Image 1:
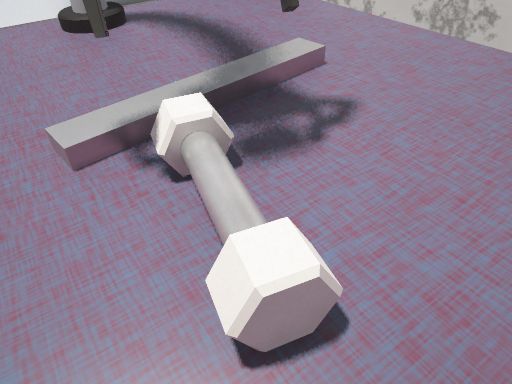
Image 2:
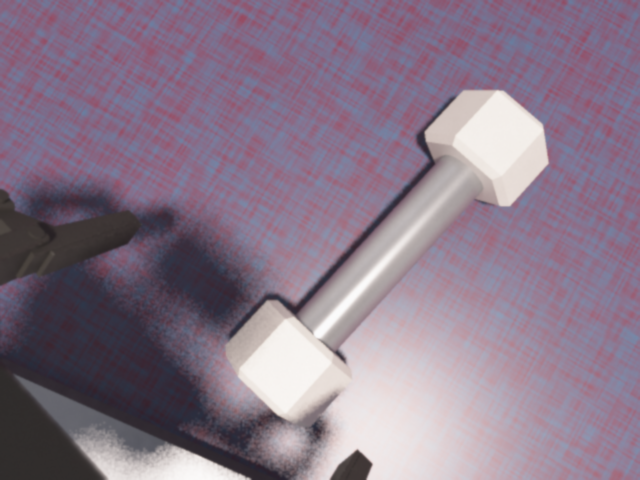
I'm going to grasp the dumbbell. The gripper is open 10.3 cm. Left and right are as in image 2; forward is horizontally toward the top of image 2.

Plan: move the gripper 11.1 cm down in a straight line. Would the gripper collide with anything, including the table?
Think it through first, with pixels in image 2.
Path of the gripper's tip: (239, 342) to (268, 337)
Height above the table: 9.2 cm to -1.8 cm
After 9.1 cm, a finger hits the table at (175, 258).
Answer: Yes
